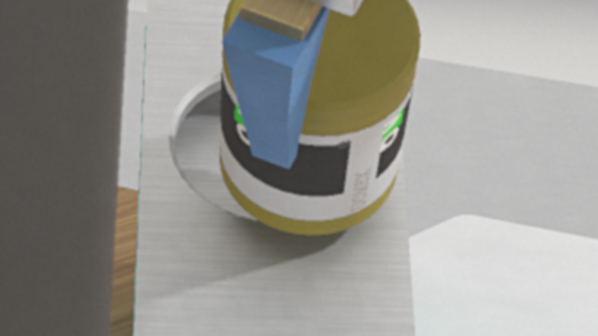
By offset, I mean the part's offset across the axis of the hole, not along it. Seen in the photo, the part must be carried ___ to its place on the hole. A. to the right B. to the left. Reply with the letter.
B

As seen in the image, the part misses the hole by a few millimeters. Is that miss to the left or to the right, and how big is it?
To the right, 14.8 mm

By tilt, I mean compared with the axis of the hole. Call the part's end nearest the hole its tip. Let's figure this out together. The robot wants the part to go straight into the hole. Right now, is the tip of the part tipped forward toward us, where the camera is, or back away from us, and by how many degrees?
Back away from us, 4 degrees.

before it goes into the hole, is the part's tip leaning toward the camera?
no

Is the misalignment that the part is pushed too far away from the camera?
No
